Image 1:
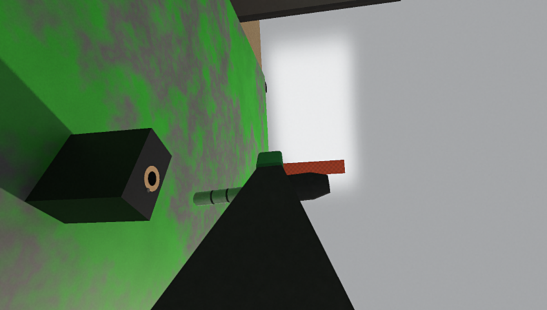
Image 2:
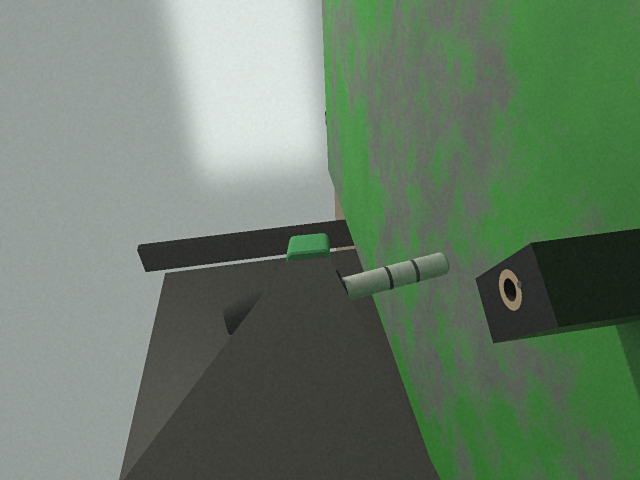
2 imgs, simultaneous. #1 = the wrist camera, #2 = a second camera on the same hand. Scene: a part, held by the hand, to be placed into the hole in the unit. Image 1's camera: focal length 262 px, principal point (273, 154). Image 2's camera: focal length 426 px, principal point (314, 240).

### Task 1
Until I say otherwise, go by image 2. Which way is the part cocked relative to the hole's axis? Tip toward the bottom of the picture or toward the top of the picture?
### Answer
Up
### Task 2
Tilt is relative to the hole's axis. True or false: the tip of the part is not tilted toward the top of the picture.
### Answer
False
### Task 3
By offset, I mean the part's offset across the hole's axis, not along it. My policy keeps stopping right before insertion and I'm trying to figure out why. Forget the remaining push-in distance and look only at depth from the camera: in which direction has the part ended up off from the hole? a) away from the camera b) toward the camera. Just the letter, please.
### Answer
b
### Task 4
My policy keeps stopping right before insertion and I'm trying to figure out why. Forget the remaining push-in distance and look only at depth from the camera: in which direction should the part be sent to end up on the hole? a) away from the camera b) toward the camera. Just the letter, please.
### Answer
a
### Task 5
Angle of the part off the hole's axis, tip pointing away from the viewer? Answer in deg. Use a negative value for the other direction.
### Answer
1
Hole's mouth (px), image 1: (152, 178)
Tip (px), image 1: (195, 199)
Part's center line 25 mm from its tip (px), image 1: (246, 193)
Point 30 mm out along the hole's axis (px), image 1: (214, 175)
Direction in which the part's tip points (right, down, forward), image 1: [-0.96, 0.14, 0.22]
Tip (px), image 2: (445, 262)
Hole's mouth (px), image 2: (509, 289)
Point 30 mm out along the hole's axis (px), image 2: (408, 304)
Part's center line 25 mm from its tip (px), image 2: (359, 285)
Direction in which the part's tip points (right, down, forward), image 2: [0.96, -0.24, 0.11]
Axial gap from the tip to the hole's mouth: 19.3 mm
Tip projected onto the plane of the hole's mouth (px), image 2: (512, 253)
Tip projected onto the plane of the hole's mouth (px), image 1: (156, 201)
